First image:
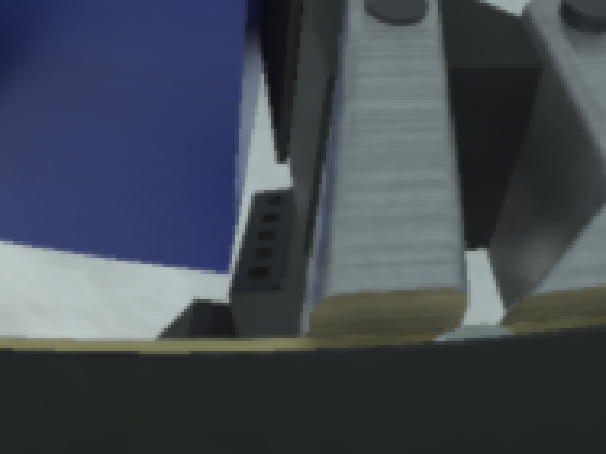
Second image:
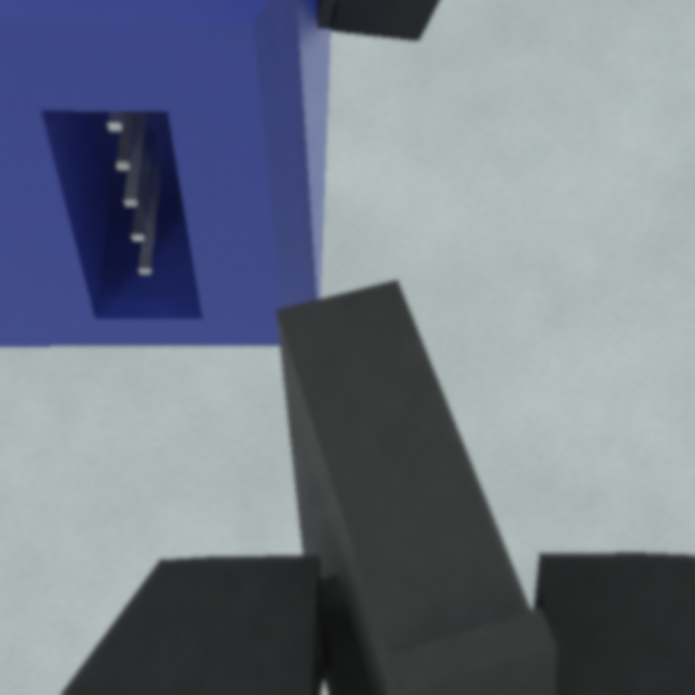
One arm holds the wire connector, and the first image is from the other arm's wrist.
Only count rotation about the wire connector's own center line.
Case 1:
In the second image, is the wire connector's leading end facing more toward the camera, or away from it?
Away

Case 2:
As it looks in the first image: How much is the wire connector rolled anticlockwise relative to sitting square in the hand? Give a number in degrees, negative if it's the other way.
-2

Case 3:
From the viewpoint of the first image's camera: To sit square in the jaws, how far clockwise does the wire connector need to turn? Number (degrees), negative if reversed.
-2
